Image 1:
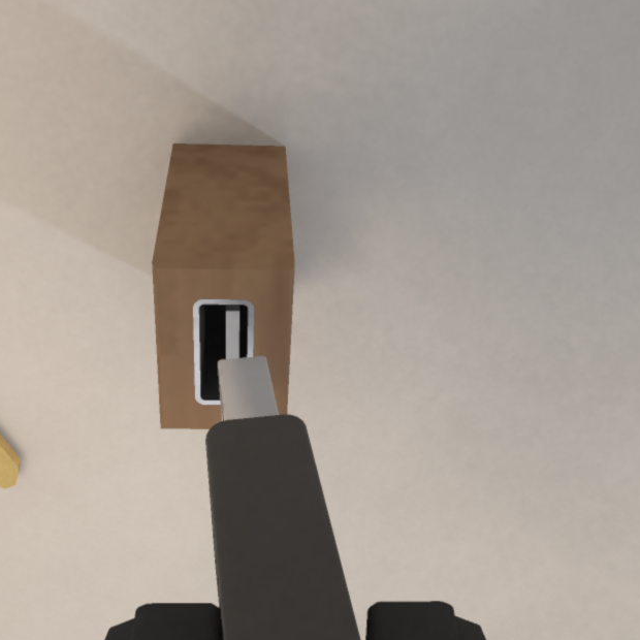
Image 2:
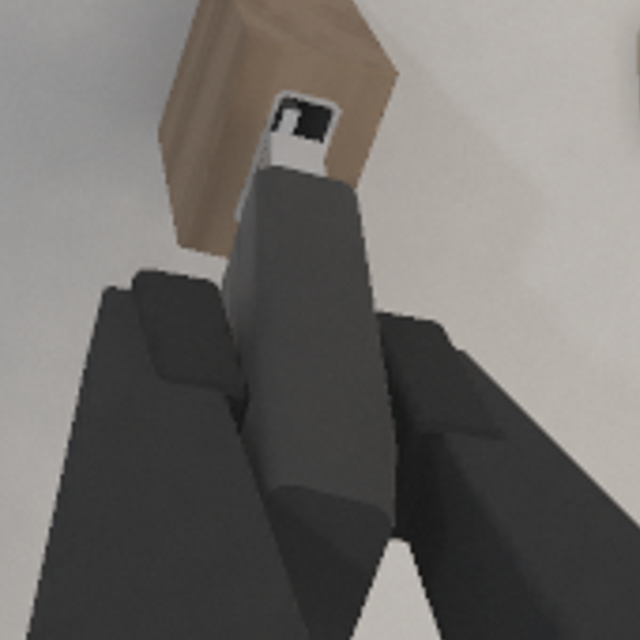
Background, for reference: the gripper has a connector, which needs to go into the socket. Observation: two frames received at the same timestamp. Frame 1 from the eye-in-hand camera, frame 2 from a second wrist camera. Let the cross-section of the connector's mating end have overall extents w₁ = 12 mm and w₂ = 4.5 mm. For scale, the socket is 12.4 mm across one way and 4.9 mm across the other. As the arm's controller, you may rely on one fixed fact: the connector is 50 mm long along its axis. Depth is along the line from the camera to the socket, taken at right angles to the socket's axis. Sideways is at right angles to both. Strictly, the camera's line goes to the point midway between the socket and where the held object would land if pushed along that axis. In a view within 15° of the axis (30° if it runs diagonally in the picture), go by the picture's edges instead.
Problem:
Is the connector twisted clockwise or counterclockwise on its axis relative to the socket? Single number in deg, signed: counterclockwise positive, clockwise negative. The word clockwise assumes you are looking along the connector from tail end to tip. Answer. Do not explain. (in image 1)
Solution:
3
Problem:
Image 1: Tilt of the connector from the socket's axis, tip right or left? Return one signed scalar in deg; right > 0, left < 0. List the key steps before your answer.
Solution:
Tip at [244, 408]
20 mm back along its center line: [270, 565]
If it were straight, that would be at [242, 578]
The difference has a component of 26.7 px right
At about 13.07 px/mm, that's 26.7 / 13.07 = 2.0 mm
Its tail end leans asin(2.0 / 20) = 6° that way, so its tip points left
Final answer: -6
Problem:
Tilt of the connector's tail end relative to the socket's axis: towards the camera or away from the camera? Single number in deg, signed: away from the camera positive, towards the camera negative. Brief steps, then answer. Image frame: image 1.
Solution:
Tip at [244, 408]
20 mm back along its center line: [270, 565]
If it were straight, that would be at [242, 578]
The difference has a component of 11.7 px towards the camera
At about 8.7 px/mm, that's 11.7 / 8.7 = 1.3 mm
Its tail end leans asin(1.3 / 20) = 4° that way, so its tip points away from the camera
Final answer: -4
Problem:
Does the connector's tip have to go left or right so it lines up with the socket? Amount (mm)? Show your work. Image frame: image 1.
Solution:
Tip at [244, 408], socket at [223, 354]
Gap along the axis ≈ 8.6 mm
Pushed straight in, it lands at [244, 354]
Its miss has a component of 21.2 px right
Scale that way ≈ 9.7 px/mm
Offset = 21.2 / 9.7 = 2.2 mm
Final answer: 2.2 mm left
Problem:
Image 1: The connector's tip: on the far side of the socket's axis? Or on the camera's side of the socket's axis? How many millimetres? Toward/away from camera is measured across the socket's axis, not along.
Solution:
0.0 mm
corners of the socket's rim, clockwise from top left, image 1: [198, 303], [248, 304], [246, 400], [200, 400]
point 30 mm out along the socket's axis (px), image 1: [213, 593]
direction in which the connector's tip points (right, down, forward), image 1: [-0.14, -0.50, 0.86]
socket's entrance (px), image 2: [286, 163]
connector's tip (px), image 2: [277, 197]
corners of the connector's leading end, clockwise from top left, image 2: [270, 128], [323, 141], [284, 264], [232, 251]
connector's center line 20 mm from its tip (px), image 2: [283, 320]
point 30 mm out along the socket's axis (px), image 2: [348, 329]
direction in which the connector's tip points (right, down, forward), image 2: [0.14, -0.37, 0.92]
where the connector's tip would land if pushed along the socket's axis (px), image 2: [263, 157]
